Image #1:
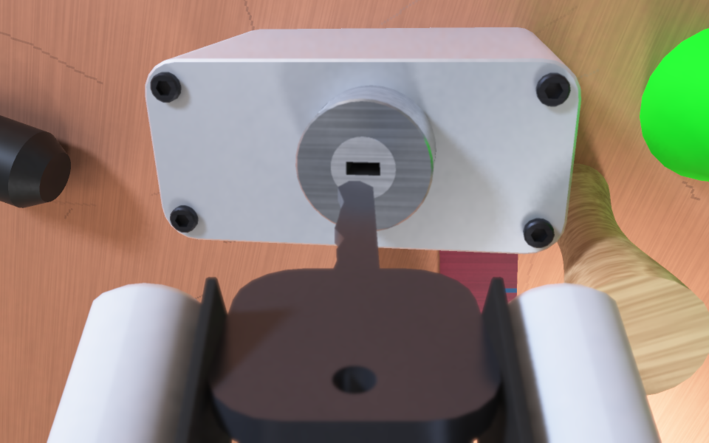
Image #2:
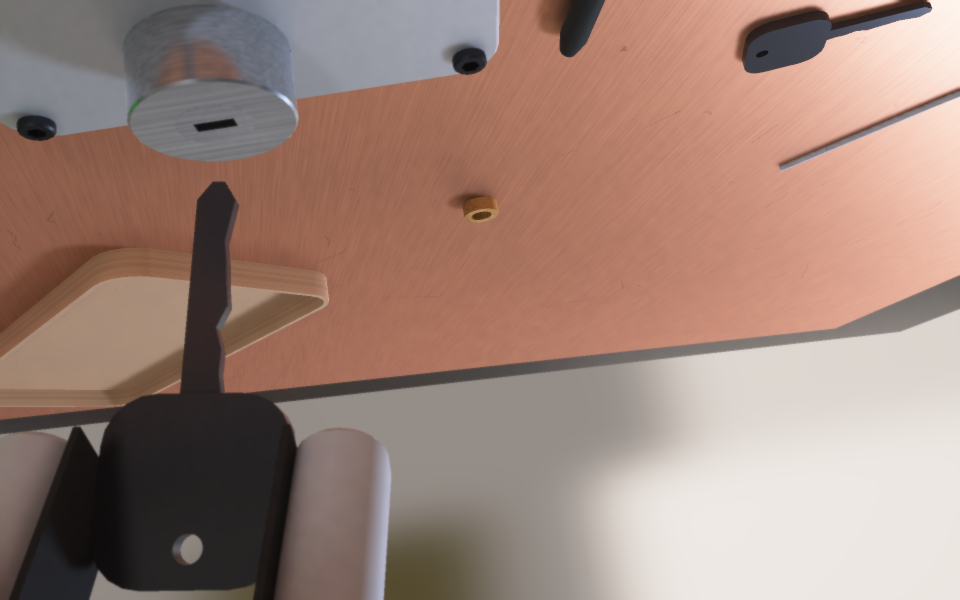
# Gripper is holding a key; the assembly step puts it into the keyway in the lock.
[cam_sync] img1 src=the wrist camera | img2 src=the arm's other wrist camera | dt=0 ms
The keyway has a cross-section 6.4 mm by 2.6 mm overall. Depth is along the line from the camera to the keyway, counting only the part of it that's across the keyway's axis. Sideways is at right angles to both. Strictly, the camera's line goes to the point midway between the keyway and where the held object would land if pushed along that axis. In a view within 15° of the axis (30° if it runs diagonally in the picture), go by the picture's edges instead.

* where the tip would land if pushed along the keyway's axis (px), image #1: (363, 168)
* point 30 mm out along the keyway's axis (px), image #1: (333, 234)
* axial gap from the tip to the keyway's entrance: 10.3 mm
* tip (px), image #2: (221, 184)
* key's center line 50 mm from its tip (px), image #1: (354, 367)
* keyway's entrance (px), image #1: (363, 168)
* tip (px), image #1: (354, 187)
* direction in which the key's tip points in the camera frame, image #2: [-0.01, -0.96, 0.28]
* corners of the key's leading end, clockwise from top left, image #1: (349, 180), (359, 180), (359, 193), (349, 193)
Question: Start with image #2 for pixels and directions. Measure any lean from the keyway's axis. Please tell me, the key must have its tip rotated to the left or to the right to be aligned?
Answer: To the left.
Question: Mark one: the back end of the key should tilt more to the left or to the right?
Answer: right
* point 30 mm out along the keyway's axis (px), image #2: (231, 305)
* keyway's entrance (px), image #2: (215, 124)
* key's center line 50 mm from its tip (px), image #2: (193, 519)
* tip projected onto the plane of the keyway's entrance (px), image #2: (215, 124)
